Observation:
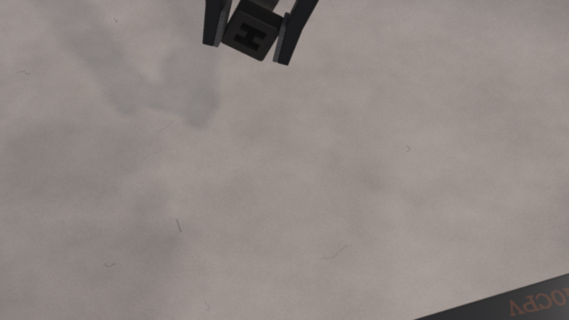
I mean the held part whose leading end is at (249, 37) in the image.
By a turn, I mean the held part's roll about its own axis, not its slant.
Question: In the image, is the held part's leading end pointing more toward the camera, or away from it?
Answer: Toward
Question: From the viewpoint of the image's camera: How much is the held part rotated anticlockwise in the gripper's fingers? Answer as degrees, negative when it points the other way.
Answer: -14
